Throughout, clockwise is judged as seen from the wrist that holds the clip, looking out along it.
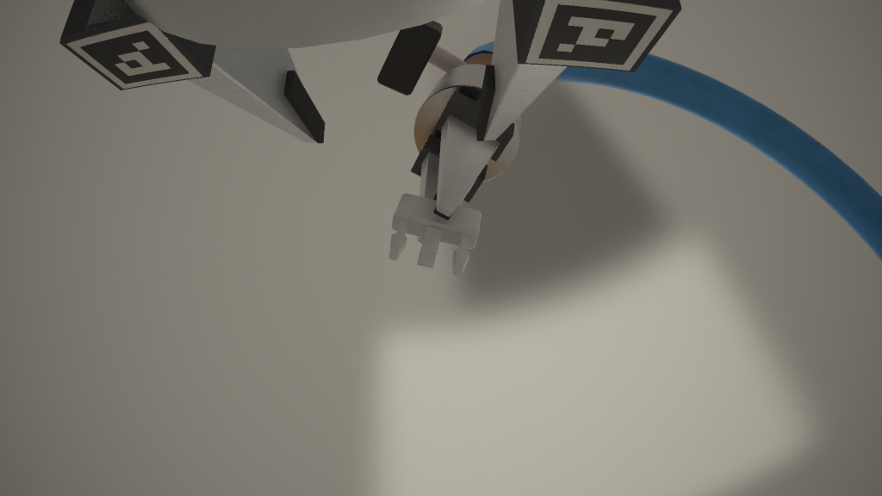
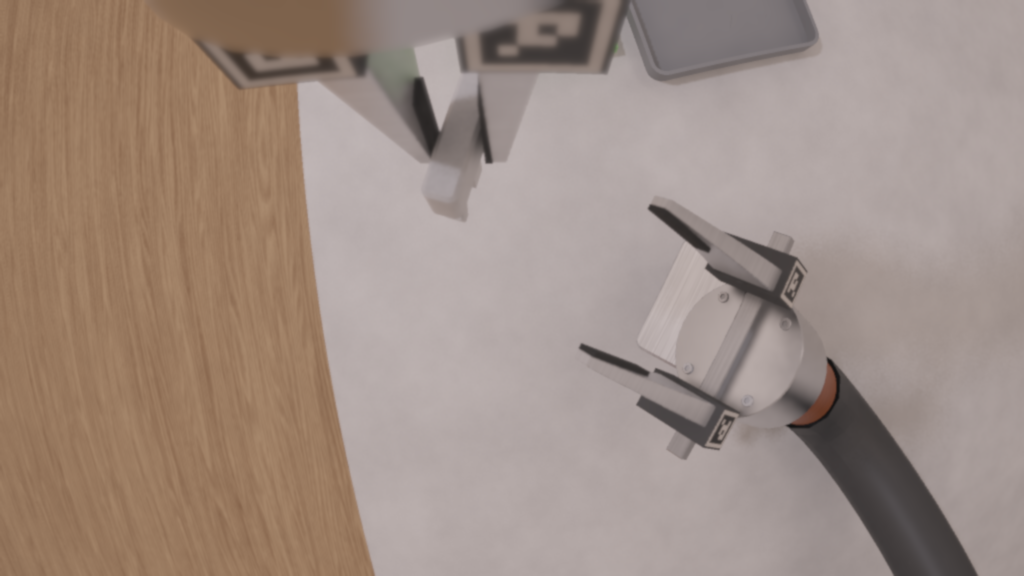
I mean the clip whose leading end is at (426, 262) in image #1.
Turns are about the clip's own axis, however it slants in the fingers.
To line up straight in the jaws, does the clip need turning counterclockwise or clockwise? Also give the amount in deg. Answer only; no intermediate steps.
16° counterclockwise

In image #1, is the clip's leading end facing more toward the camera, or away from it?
Toward

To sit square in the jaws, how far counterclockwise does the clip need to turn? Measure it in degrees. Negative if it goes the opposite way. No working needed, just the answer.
16
